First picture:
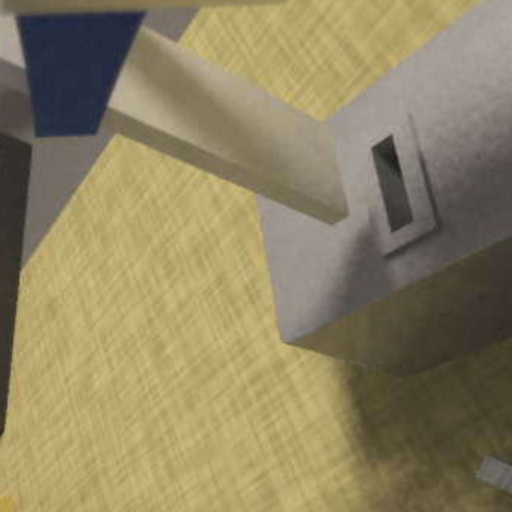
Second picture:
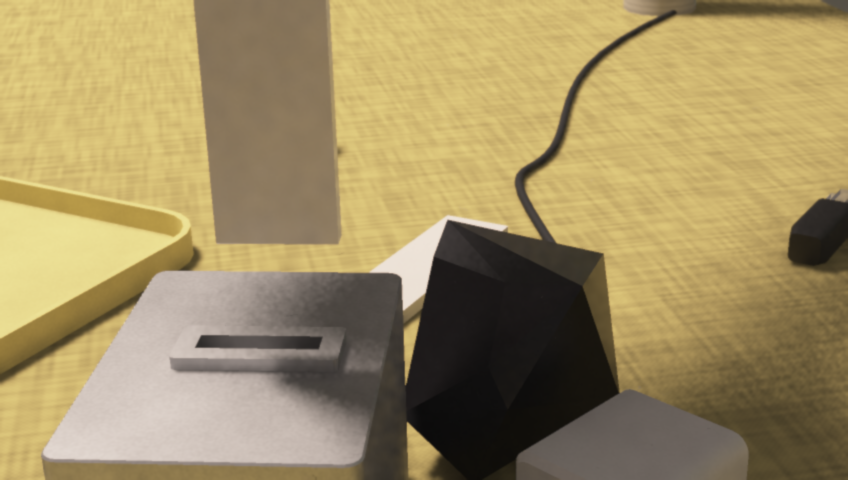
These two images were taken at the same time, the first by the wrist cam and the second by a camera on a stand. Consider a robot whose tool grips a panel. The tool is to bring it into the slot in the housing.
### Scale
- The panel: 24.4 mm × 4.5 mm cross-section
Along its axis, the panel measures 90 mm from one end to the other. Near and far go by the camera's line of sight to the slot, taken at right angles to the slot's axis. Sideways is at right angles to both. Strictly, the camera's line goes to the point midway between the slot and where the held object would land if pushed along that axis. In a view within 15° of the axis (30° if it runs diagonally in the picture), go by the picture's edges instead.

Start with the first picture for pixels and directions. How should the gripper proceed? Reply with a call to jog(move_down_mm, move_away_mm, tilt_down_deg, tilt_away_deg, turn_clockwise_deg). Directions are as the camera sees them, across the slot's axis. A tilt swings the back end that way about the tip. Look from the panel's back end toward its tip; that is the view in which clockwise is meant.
jog(-4.2, 4.3, 0, 0, 0)

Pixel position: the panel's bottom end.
(331, 175)

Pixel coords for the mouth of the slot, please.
(391, 183)

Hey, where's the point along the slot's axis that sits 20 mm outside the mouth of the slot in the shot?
(339, 156)

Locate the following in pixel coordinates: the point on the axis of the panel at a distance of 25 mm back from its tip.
(255, 138)

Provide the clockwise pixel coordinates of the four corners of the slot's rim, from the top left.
(370, 148), (391, 133), (414, 221), (391, 234)

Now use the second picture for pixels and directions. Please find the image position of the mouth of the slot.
(259, 342)

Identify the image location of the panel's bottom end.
(279, 240)

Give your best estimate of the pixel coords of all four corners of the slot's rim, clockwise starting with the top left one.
(201, 334), (323, 336), (318, 349), (194, 347)

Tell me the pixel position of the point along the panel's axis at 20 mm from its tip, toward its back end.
(272, 144)

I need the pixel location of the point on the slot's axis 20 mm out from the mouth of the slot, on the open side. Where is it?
(251, 253)

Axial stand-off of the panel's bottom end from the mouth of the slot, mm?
23 mm

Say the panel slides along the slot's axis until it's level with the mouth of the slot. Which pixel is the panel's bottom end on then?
(286, 344)

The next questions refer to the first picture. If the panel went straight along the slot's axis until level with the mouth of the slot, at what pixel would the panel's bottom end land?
(392, 205)

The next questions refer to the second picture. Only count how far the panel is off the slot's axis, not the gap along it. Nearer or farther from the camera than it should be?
nearer

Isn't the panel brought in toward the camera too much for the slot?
Yes
